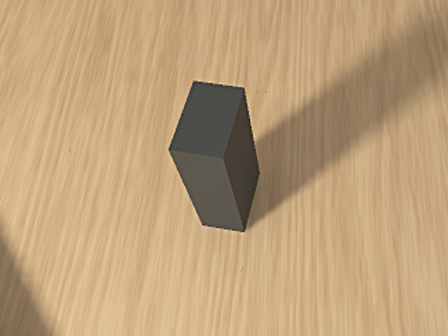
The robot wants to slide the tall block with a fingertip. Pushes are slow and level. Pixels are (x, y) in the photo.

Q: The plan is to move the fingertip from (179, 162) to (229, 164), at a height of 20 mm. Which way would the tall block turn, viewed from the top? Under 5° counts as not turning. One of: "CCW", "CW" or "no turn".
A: CW

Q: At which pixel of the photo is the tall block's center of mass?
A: (221, 163)
